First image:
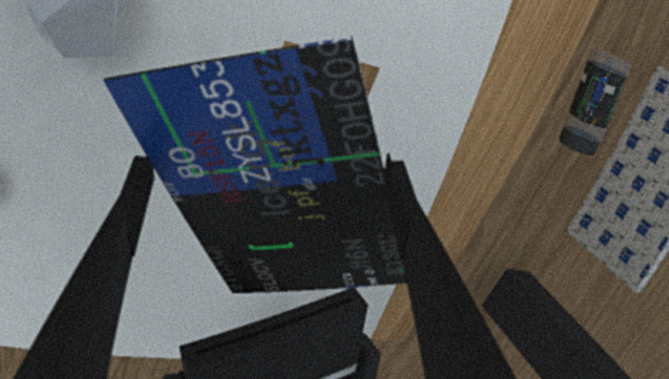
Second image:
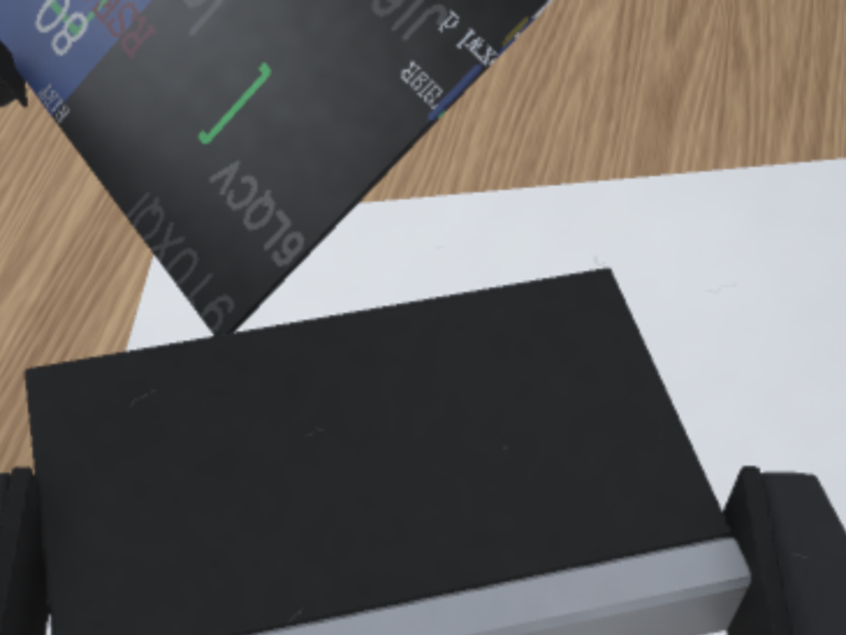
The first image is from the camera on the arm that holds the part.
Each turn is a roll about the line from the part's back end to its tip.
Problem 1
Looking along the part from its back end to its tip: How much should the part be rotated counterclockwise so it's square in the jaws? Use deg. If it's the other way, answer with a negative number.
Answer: 7.0
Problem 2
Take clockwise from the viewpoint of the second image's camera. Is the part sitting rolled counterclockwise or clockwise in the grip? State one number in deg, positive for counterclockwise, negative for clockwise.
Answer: 7.0
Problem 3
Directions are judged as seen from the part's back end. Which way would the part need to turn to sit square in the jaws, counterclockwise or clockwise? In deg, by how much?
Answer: 7.0 degrees counterclockwise
